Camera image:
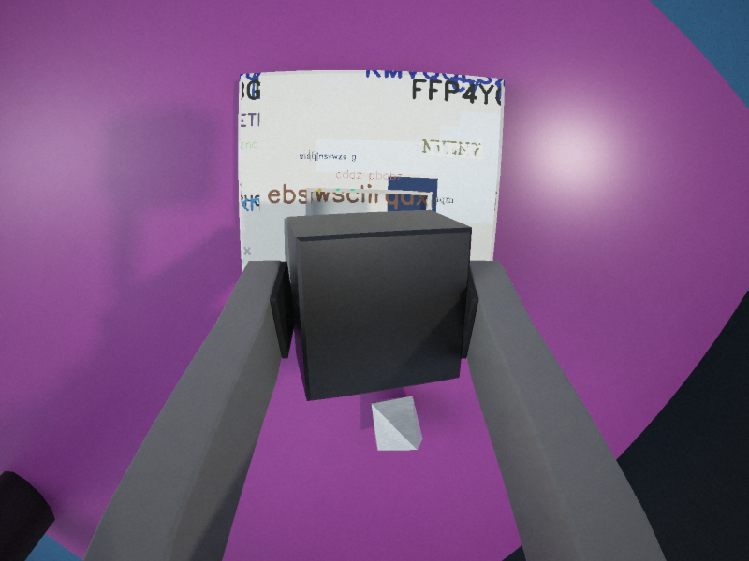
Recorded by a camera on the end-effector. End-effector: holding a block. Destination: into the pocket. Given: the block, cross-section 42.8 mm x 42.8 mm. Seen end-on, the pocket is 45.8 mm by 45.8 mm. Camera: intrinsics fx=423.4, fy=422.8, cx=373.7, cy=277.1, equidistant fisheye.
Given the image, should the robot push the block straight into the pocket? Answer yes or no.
No. Swing the block's tail end 18 degrees left, pivoting on its leading end. Then guide it straight in.
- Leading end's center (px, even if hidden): [361, 282]
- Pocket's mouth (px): [367, 251]
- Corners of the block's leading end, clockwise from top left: [290, 219], [426, 212], [421, 334], [298, 349]
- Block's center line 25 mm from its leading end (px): [385, 313]
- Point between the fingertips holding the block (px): [374, 291]
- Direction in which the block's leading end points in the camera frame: [-0.27, -0.31, 0.91]
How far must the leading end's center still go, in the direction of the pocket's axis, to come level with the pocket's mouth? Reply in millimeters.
Can't tell exactly when looking along the axis: roughly 31 to 48 mm. A look from the side would settle it.
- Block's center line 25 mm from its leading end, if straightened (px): [354, 312]
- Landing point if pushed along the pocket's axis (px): [368, 250]
